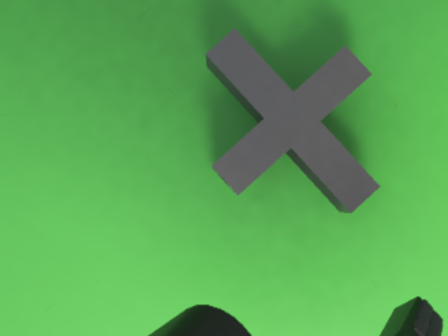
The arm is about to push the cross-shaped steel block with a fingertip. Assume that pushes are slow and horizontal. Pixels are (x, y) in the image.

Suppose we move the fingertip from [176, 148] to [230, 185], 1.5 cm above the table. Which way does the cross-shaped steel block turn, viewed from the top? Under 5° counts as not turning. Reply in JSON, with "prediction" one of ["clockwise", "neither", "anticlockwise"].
{"prediction": "anticlockwise"}
